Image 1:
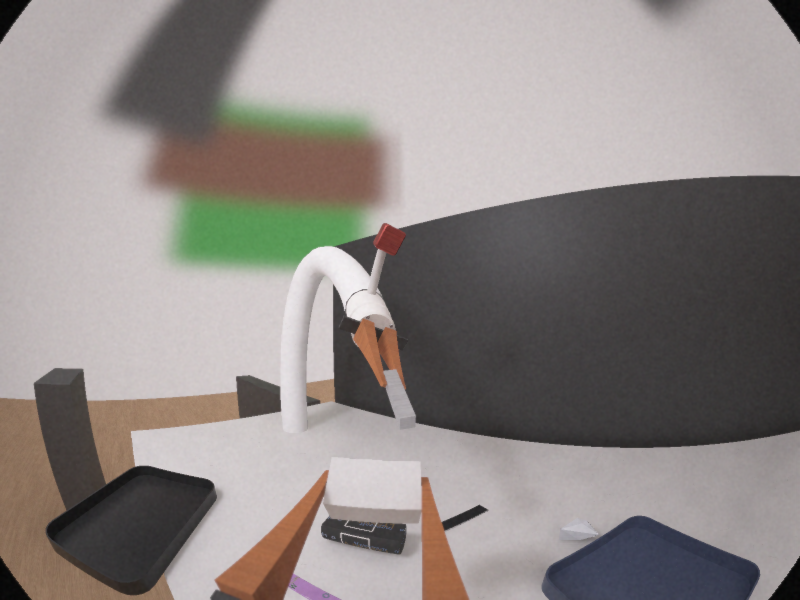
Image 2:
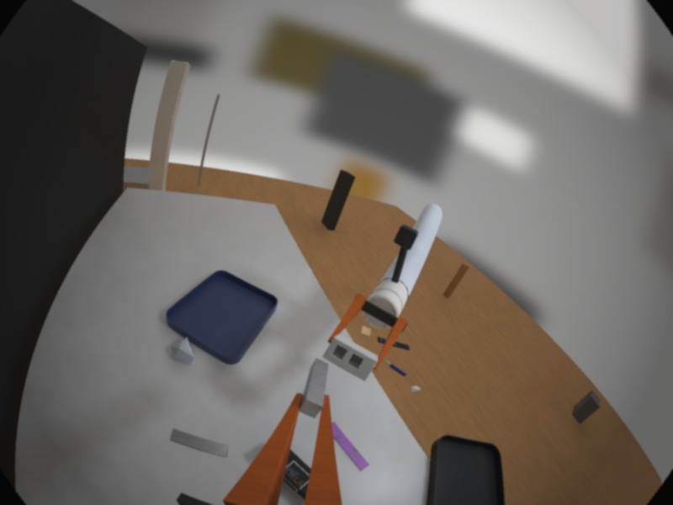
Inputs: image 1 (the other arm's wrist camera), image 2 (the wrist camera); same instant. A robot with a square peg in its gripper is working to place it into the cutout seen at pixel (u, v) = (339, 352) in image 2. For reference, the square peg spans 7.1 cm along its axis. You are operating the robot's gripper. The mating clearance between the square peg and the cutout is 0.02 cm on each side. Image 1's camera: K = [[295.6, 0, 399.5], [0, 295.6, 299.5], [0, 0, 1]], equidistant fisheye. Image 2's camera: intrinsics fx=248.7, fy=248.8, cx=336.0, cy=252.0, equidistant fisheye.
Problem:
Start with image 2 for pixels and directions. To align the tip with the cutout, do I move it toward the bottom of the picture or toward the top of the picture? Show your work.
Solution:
Tip at (319, 365), cutout at (339, 352)
Gap along the axis ≈ 49.7 mm
Pushed straight in, it lands at (329, 357)
Its miss has a component of 5.1 px toward the bottom of the picture
Scale that way ≈ 0.83 px/mm
Offset = 5.1 / 0.83 = 6.1 mm
So: up

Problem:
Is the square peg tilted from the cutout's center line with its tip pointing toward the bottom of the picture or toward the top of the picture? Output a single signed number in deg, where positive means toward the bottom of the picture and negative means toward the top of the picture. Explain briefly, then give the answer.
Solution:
Tip at (319, 365)
50 mm back along its center line: (313, 393)
If it were straight, that would be at (304, 378)
The difference has a component of 14.8 px toward the bottom of the picture
At about 1.17 px/mm, that's 14.8 / 1.17 = 12.6 mm
Its back end leans asin(12.6 / 50) = 15° that way, so its tip points toward the top of the picture
So: -15

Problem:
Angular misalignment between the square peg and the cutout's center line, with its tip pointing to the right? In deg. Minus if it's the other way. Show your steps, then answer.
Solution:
Tip at (319, 365)
50 mm back along its center line: (313, 393)
If it were straight, that would be at (304, 378)
The difference has a component of 8.6 px to the right
At about 1.24 px/mm, that's 8.6 / 1.24 = 6.9 mm
Its back end leans asin(6.9 / 50) = 8° that way, so its tip points to the left
So: -8

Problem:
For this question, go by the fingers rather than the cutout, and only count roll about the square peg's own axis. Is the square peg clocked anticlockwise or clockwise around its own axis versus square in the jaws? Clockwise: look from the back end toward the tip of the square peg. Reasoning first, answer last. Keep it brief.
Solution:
Across its tip, its midline runs from (313, 363) to (325, 368)
Square in the fingers, that would run from (312, 365) to (326, 366)
So it's rolled about 27° clockwise
So: clockwise
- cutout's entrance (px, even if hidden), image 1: (397, 468)
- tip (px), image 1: (407, 423)
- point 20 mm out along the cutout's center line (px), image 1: (398, 445)
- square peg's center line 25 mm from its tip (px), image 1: (400, 404)
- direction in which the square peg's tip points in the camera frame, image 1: [0.23, 0.33, -0.91]
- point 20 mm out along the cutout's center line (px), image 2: (336, 355)
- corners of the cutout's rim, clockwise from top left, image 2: (337, 344), (347, 350), (341, 360), (331, 354)
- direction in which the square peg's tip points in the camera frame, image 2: [0.03, -0.02, 1.00]
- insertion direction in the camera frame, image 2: [0.17, 0.23, 0.96]
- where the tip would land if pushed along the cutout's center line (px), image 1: (407, 476)
